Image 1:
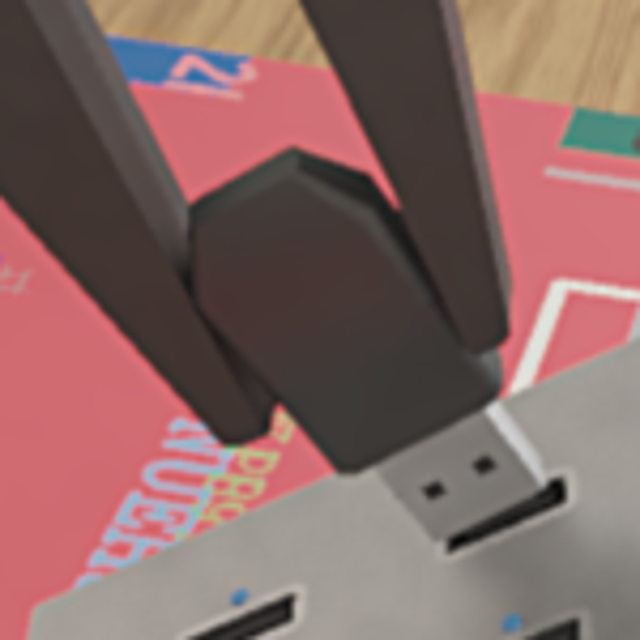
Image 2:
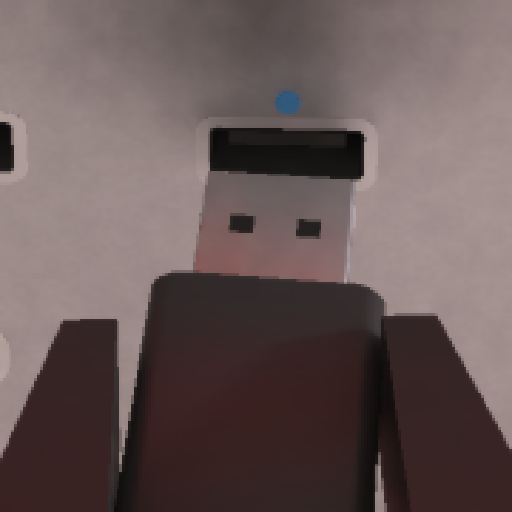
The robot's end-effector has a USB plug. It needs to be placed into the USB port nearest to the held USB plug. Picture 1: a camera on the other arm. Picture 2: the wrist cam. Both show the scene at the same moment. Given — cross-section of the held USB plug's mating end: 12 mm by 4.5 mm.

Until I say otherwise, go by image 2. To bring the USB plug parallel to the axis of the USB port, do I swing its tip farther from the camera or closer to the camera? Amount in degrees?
farther, 7°

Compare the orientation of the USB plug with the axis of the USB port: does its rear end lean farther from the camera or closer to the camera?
farther

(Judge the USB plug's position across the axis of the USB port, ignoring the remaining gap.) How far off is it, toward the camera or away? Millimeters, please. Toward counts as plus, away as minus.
-1.6 mm

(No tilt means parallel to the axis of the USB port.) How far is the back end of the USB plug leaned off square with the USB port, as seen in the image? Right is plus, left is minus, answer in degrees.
-4°

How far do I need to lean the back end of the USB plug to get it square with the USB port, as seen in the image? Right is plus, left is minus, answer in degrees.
4°

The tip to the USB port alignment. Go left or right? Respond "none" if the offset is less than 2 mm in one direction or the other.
none

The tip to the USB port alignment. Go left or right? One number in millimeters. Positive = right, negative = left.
+0.4
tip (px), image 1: (488, 502)
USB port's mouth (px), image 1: (506, 514)
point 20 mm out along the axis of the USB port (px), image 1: (405, 349)
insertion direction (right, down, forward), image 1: [0.43, 0.71, 0.56]
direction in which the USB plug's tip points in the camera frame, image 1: [0.48, 0.61, 0.63]
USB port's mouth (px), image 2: (286, 153)
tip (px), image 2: (281, 192)
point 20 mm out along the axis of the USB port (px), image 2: (282, 328)
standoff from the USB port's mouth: 2.9 mm
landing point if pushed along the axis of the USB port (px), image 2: (281, 169)
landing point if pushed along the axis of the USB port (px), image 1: (502, 525)

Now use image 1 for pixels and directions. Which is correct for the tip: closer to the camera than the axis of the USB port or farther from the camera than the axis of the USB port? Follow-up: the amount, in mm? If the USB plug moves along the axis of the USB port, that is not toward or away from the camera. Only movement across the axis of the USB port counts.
closer, 1.4 mm

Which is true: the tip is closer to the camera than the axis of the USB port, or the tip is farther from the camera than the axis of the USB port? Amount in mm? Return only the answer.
closer, 1.4 mm
